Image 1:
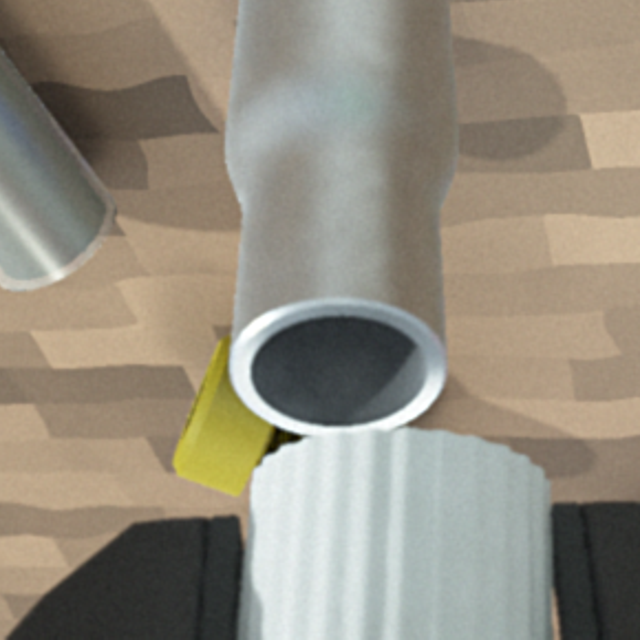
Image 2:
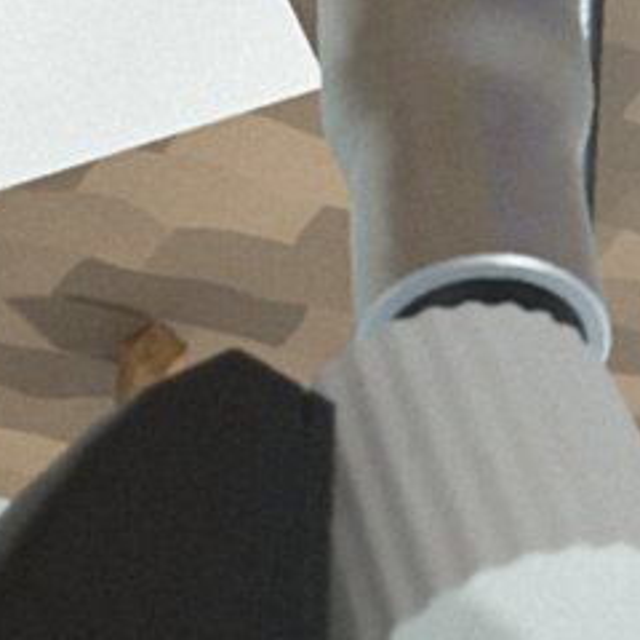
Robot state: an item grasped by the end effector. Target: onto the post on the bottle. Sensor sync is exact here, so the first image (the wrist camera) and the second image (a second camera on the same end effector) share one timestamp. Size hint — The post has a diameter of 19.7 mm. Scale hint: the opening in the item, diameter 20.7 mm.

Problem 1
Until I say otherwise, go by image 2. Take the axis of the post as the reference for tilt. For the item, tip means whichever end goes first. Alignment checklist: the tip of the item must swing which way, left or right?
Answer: right

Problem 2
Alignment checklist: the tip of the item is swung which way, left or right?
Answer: left

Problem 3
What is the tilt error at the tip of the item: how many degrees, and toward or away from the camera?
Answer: 6° away from the camera

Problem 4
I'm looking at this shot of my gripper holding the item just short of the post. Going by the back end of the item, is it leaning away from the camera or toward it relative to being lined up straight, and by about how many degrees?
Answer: Toward the camera, 6°

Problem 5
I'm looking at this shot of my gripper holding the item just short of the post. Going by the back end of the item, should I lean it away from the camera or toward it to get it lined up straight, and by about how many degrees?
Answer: Away from the camera, 6°

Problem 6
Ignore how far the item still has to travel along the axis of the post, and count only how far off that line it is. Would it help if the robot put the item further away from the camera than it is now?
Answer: Yes

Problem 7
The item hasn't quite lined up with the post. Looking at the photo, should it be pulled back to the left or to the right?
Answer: It should be pulled back to the right.

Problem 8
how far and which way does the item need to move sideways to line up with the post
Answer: 3 mm right
